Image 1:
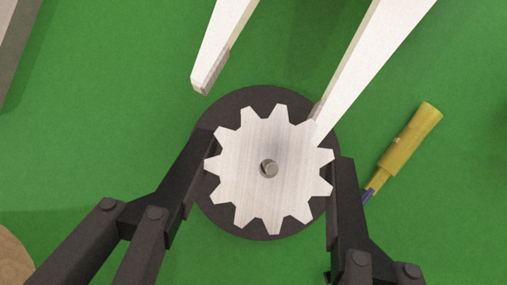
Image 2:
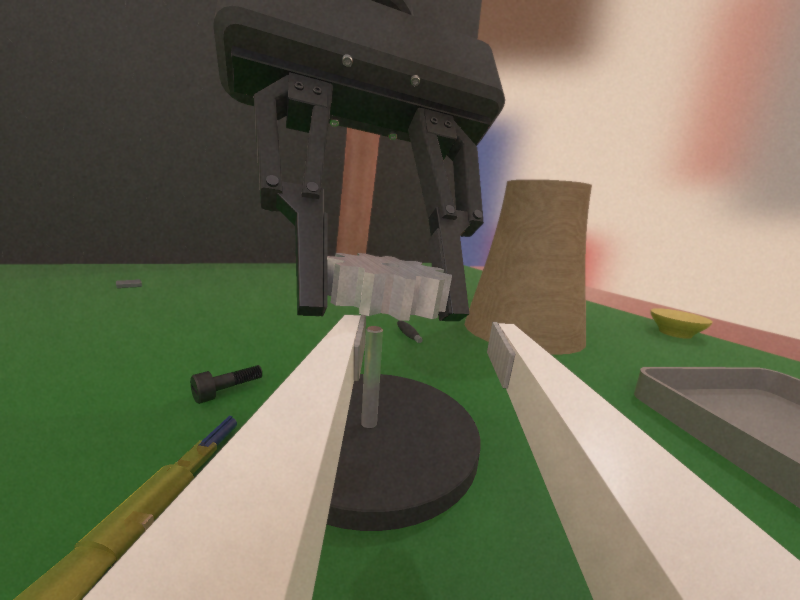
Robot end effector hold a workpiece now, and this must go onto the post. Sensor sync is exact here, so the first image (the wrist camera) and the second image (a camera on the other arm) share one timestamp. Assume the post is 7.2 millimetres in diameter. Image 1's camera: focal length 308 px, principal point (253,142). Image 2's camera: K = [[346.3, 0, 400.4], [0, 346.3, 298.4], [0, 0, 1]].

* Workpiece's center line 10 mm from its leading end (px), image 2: (388,276)
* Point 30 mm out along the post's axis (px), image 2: (378,257)
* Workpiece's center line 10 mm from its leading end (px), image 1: (268,167)
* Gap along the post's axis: 13.1 mm
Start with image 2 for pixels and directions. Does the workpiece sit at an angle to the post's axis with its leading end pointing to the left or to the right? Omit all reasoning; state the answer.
Left
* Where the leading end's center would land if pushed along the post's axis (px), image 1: (267,163)
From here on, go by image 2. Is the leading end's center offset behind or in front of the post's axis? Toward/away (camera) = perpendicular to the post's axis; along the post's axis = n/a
In front
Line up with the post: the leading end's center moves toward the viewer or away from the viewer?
Away
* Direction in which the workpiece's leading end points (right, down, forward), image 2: [-0.16, 0.96, 0.25]
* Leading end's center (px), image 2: (385,299)
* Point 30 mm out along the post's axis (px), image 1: (278,178)
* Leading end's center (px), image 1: (269,166)
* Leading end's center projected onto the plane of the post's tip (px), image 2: (383,330)
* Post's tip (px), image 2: (374,328)
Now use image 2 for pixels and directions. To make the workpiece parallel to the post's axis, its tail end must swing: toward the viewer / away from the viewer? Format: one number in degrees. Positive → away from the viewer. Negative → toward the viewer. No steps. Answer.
0
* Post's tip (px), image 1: (273,170)
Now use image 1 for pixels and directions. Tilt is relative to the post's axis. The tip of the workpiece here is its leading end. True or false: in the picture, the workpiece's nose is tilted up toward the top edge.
False
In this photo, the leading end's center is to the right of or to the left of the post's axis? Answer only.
Left
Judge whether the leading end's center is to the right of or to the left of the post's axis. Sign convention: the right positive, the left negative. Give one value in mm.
-2.5
